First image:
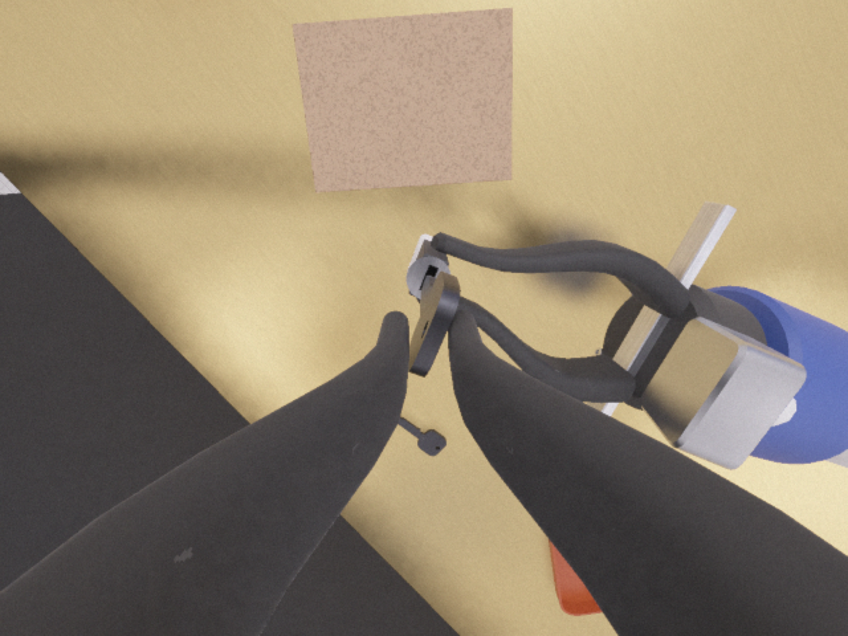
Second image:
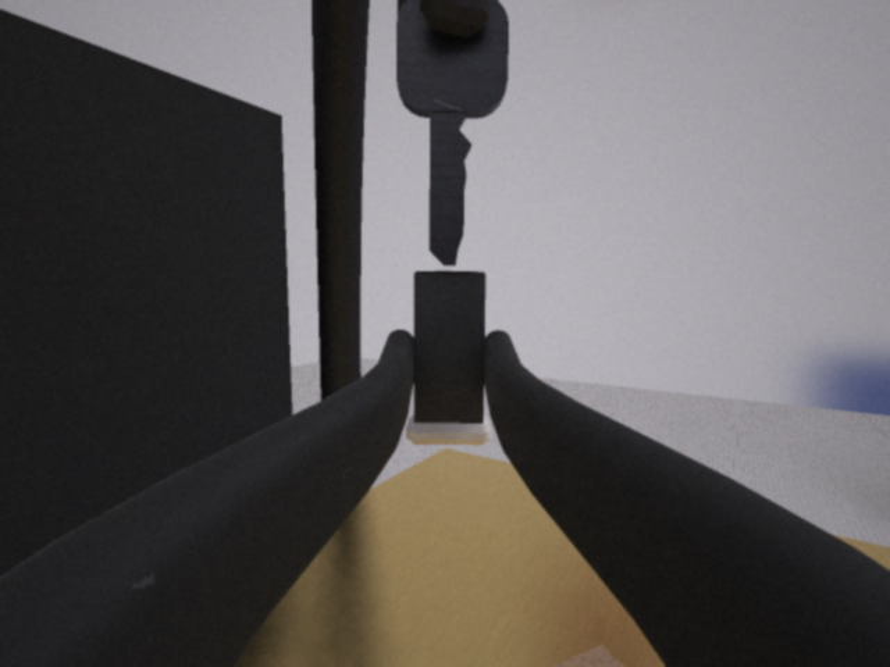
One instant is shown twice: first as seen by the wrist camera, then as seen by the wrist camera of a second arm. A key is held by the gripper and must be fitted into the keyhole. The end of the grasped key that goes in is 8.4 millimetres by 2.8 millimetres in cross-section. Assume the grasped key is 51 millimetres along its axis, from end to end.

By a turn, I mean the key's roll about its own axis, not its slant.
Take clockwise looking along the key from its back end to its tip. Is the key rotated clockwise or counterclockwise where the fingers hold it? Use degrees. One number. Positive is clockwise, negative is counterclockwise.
22
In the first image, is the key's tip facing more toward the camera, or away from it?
away
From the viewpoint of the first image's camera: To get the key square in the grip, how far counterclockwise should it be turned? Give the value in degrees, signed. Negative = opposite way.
22
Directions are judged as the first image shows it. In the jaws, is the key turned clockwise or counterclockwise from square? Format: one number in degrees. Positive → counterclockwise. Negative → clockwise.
-22
